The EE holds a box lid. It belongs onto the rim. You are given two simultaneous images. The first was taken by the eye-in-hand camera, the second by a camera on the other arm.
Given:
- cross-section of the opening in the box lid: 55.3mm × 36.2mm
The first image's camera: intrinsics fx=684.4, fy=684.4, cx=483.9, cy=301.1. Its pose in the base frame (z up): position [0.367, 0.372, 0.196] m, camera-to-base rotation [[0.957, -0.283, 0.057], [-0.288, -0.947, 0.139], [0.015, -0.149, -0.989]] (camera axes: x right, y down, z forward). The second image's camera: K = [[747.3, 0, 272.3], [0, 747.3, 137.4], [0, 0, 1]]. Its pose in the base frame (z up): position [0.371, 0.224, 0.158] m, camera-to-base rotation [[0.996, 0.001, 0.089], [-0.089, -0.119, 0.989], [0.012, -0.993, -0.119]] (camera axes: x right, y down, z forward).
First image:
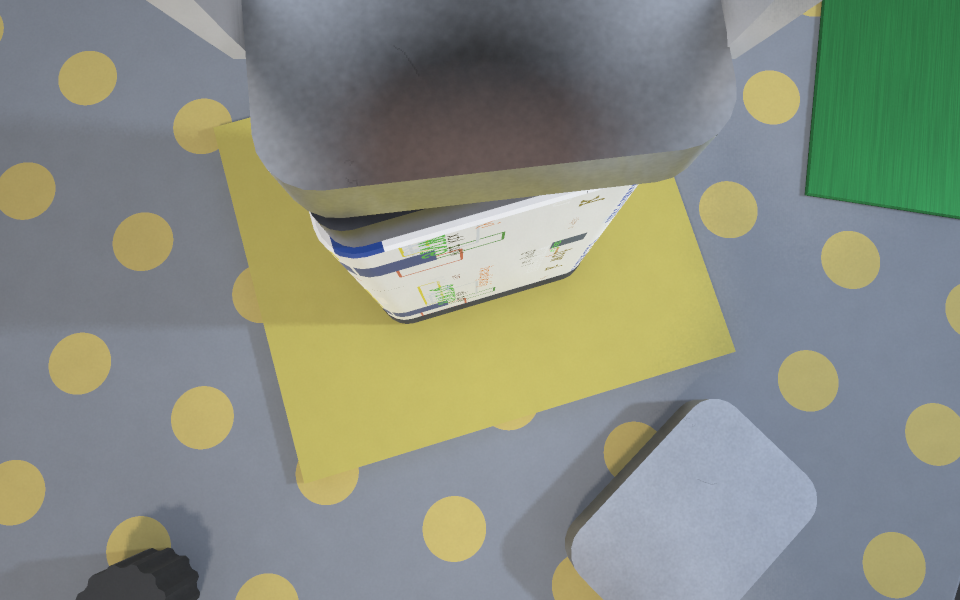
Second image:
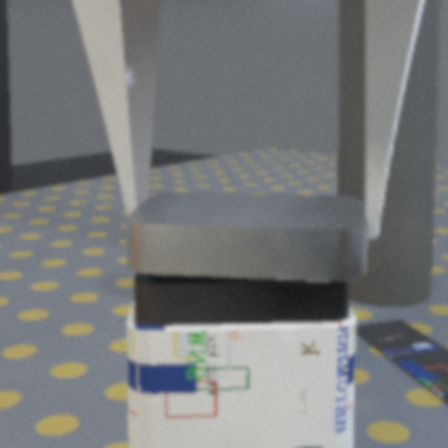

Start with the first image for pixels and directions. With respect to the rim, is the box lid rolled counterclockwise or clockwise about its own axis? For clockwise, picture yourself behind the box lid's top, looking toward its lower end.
Clockwise
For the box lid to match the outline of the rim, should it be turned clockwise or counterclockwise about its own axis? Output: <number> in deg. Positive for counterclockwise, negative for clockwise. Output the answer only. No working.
10
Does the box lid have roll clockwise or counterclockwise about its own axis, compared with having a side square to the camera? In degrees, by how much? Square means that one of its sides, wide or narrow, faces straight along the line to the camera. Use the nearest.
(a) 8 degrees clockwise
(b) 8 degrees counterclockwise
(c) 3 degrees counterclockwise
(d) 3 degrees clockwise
b
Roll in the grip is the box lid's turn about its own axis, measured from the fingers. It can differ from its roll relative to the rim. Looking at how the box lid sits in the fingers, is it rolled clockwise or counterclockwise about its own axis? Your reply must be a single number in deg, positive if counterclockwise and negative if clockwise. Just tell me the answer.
7
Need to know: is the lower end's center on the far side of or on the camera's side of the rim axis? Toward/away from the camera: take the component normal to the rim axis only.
Far side
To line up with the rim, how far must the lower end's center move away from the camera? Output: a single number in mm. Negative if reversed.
-0.9
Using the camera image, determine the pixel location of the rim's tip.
(465, 77)
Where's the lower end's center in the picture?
(483, 63)
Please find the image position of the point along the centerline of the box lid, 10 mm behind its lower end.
(484, 25)
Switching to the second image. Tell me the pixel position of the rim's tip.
(240, 263)
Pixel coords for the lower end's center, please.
(251, 254)
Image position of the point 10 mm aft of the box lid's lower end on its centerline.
(251, 217)
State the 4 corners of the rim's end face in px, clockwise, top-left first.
(143, 247), (330, 245), (354, 282), (131, 286)
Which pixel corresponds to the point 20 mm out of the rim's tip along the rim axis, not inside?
(241, 189)
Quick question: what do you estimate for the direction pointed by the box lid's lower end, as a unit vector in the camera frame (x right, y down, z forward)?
[-0.01, 0.99, 0.12]
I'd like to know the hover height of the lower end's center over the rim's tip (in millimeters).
2.4
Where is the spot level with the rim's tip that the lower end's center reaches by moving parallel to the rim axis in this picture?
(251, 263)
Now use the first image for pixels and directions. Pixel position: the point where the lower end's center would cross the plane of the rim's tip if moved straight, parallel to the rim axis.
(482, 71)
